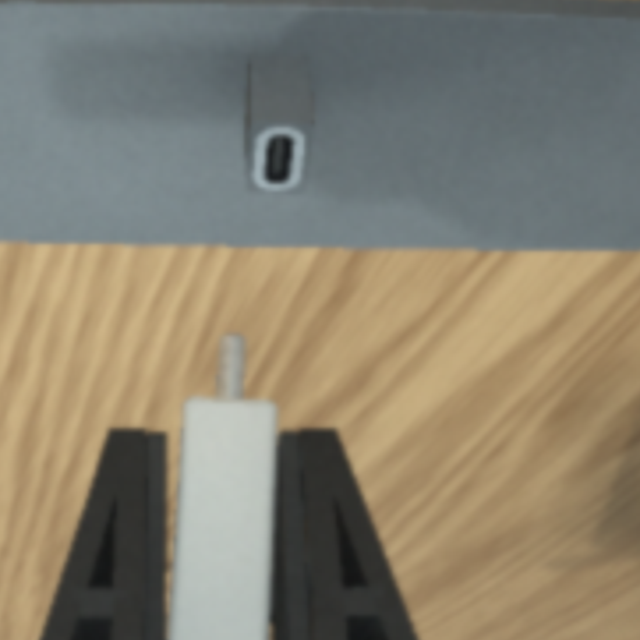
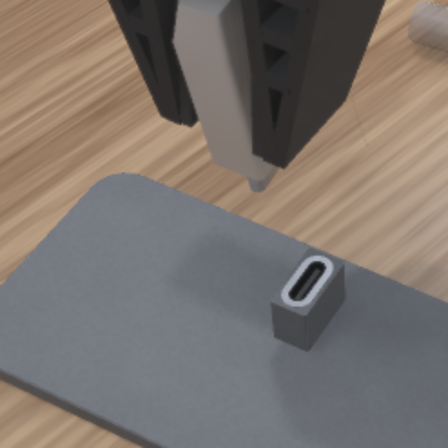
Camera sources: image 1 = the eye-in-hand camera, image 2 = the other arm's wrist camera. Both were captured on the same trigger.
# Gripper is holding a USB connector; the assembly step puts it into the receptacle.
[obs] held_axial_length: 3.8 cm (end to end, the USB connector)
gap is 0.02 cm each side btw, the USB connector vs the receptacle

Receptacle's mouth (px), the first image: (278, 159)
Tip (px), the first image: (231, 348)
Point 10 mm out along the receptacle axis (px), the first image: (281, 239)
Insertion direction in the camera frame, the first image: [0.03, -0.82, 0.57]
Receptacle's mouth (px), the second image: (307, 281)
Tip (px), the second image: (269, 171)
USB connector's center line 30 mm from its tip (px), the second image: (228, 28)
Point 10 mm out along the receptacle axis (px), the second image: (304, 239)
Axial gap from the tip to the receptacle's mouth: 22.4 mm
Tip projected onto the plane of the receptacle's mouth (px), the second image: (278, 270)
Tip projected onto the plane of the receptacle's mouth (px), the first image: (230, 159)

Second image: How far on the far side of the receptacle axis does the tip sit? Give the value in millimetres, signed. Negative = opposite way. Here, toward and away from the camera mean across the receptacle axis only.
2.7

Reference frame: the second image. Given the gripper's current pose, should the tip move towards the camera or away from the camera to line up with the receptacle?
Towards

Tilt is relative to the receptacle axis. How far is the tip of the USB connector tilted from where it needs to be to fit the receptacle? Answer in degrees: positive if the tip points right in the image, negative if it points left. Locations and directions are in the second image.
+6°

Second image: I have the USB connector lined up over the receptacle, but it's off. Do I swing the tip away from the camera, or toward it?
Toward the camera.

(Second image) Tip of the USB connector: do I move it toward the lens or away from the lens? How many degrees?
Toward the lens, 5°
